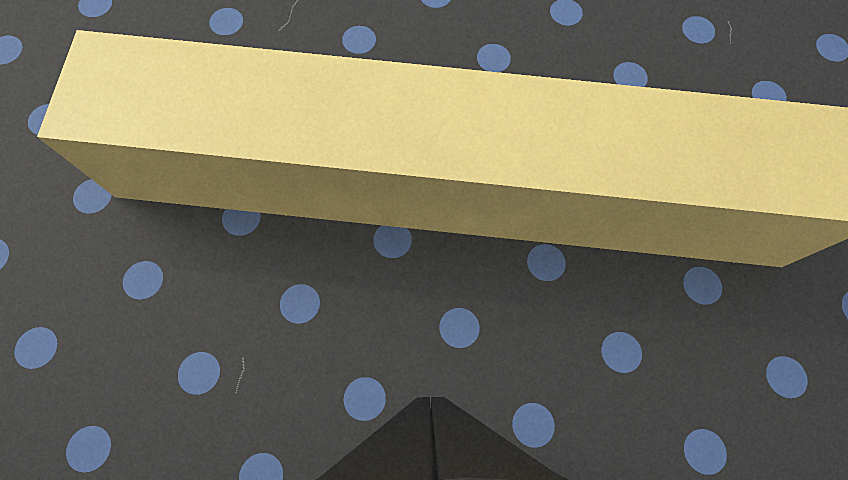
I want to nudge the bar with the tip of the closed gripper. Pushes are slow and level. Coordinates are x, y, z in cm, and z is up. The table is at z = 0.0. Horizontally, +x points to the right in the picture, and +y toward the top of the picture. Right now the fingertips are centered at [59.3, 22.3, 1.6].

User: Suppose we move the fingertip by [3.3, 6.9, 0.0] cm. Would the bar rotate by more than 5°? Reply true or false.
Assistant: true

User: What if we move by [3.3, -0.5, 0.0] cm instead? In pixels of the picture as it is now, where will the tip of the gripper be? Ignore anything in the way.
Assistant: [604, 432]

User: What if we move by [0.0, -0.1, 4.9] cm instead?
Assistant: [444, 402]
